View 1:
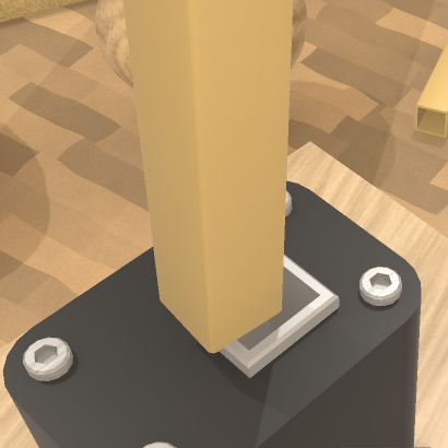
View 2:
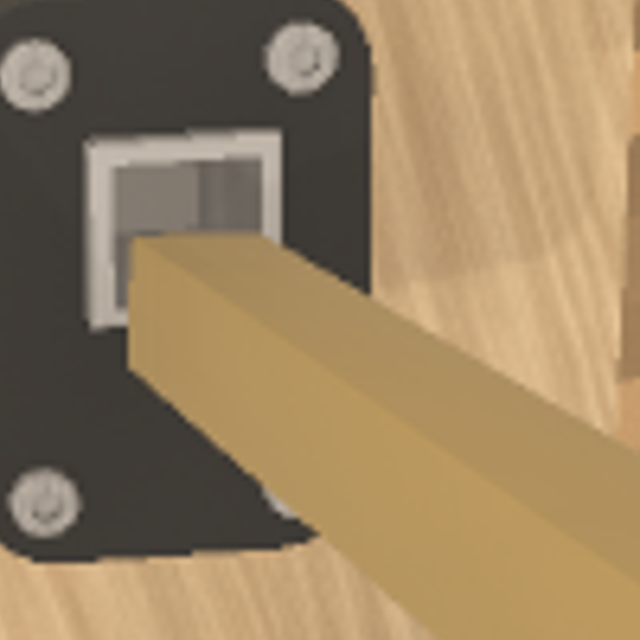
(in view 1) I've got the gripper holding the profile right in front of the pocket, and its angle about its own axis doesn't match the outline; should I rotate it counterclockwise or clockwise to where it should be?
Rotate it 3° counterclockwise.
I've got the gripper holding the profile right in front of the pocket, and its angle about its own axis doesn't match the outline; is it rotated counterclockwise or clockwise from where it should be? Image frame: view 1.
It's rotated 3° clockwise from where it should be.
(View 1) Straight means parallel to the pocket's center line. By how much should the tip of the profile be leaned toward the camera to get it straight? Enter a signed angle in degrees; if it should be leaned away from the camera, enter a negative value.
2°
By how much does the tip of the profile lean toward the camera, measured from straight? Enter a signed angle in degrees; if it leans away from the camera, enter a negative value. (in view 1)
-2°
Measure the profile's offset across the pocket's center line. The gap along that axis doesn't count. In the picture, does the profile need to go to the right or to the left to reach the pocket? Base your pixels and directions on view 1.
It needs to go to the right.
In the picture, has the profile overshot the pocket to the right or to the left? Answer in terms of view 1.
It has overshot to the left.
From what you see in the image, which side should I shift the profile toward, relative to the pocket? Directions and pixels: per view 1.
The right
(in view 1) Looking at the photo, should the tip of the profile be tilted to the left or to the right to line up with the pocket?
To the right.
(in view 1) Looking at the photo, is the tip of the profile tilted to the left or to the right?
To the left.
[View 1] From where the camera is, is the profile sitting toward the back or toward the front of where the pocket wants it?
front
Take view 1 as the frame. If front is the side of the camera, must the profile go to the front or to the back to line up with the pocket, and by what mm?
To the back, 2.3 mm.
